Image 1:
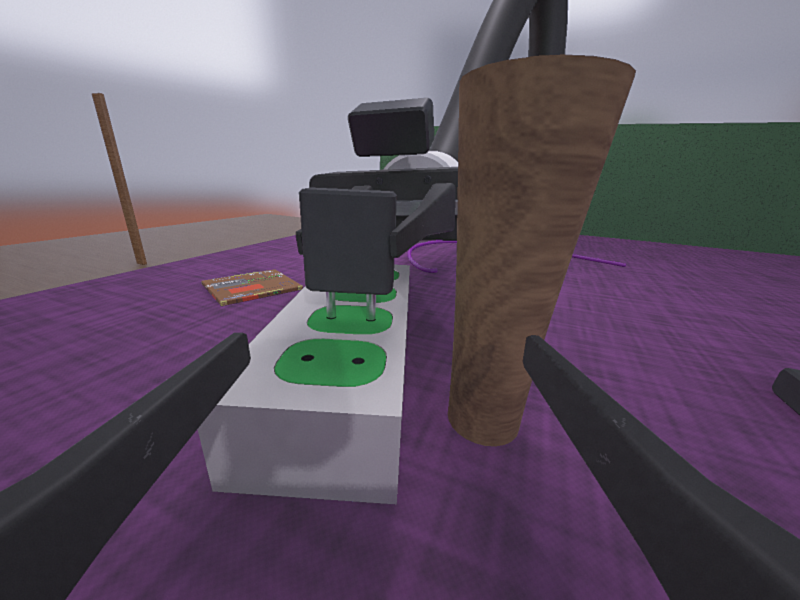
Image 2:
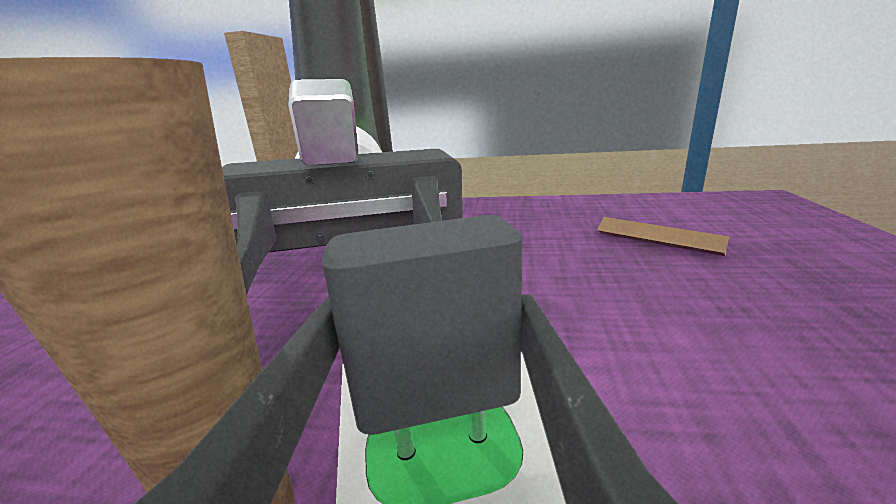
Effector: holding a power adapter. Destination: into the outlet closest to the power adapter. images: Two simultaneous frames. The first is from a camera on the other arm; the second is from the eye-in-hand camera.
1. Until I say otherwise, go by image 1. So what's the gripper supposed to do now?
It's lined up and straight, so slide it straight in.
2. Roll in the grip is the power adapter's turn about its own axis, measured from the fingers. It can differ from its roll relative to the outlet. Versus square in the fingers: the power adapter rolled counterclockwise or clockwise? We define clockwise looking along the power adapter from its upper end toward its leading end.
counterclockwise
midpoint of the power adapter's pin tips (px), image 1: (351, 317)
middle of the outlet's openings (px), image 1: (351, 318)
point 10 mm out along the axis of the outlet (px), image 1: (350, 298)
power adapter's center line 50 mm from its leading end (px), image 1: (349, 210)
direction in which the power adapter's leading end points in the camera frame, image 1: [-0.04, 0.93, 0.37]
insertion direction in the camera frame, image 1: [-0.04, 0.93, 0.37]
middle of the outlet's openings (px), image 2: (442, 443)
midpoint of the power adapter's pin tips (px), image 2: (442, 443)
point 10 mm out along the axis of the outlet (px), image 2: (439, 414)
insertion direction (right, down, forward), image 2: [0.07, 0.92, 0.39]
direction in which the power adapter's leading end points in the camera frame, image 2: [0.07, 0.92, 0.39]
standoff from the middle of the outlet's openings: 0.2 mm
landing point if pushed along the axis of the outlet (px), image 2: (442, 444)
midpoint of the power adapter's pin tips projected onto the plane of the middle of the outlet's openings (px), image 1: (351, 318)
